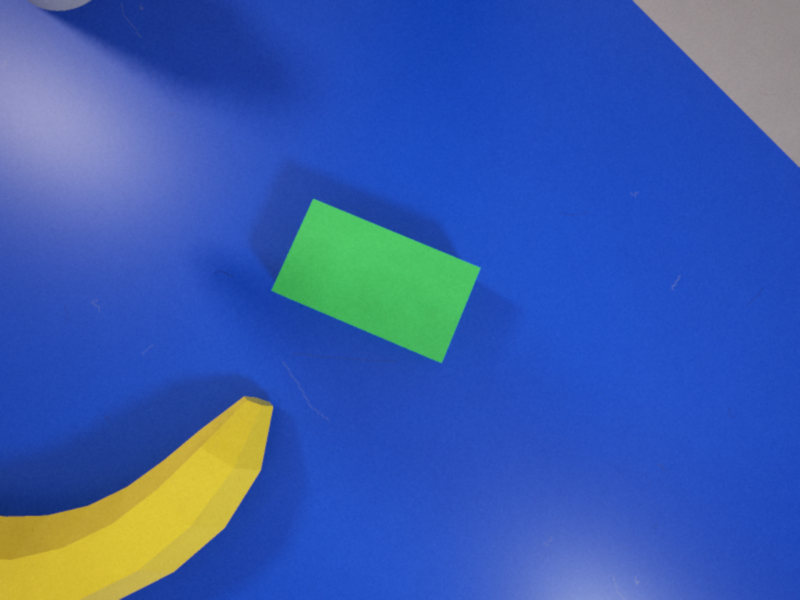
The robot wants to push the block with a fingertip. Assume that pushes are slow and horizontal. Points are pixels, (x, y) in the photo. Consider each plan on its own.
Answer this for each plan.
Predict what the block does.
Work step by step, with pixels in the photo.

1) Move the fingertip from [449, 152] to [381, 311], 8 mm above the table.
Center of mass: [377, 283]
Looking along the push, its line passes 6 mm left of the center of mass.
Pushing on the left turns it clockwise.
Answer: It slides, and turns clockwise by about 30° (seen from above).

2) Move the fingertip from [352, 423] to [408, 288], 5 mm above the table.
Center of mass: [377, 283]
Looking along the push, its line passes 12 mm right of the center of mass.
Pushing on the right turns it counterclockwise.
Answer: It slides, and turns counterclockwise by about 40° (seen from above).

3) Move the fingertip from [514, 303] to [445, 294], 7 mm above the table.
Center of mass: [377, 283]
The line of the push goes through the center of mass.
That leaves almost no lever to turn it.
Answer: It slides along with almost no turn.
